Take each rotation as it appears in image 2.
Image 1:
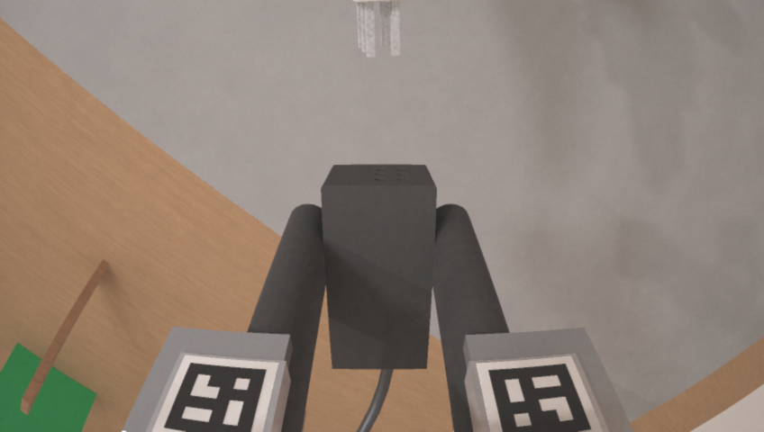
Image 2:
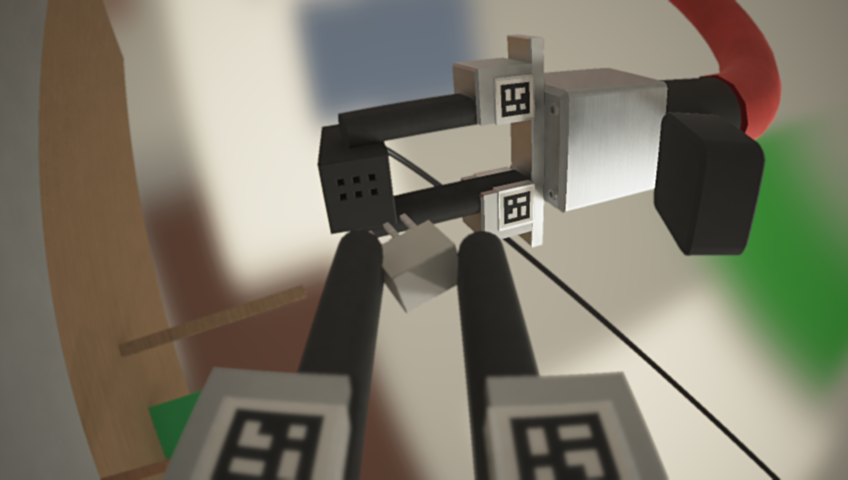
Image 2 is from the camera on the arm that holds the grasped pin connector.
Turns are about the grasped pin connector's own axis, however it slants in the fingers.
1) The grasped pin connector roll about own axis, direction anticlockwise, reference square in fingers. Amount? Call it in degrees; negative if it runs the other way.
18
